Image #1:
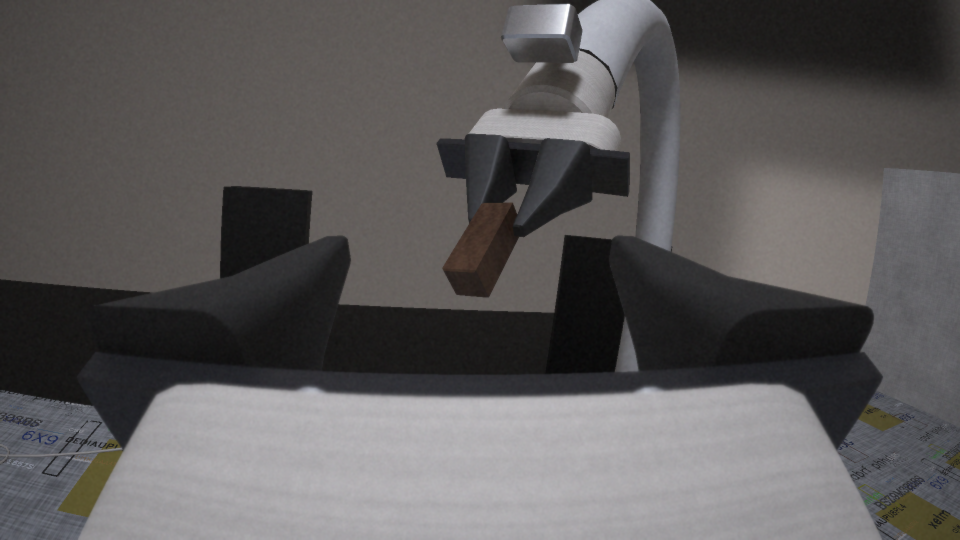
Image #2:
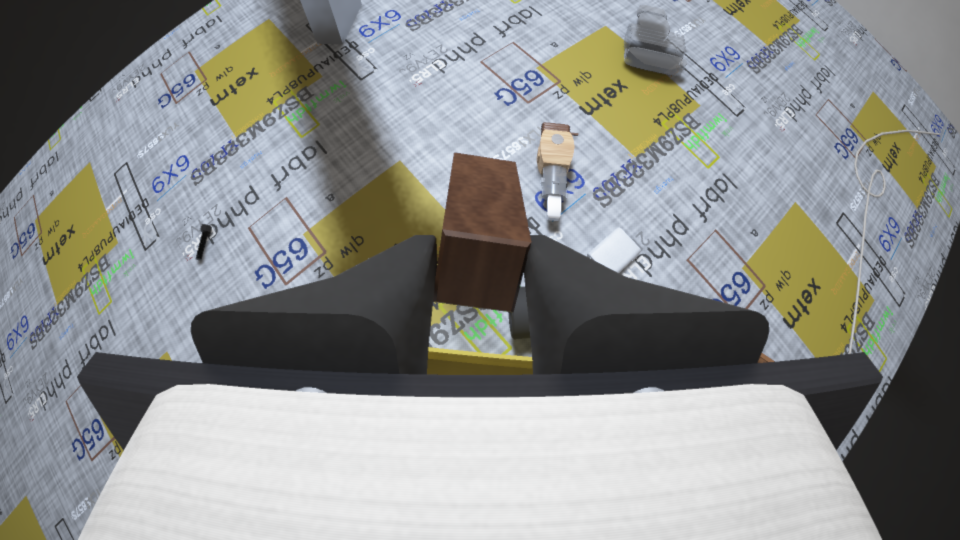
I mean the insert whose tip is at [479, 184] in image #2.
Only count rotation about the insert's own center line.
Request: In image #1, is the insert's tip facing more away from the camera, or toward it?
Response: toward
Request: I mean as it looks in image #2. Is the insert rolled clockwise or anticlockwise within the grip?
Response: clockwise
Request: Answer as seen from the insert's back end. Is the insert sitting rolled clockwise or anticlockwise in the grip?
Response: clockwise
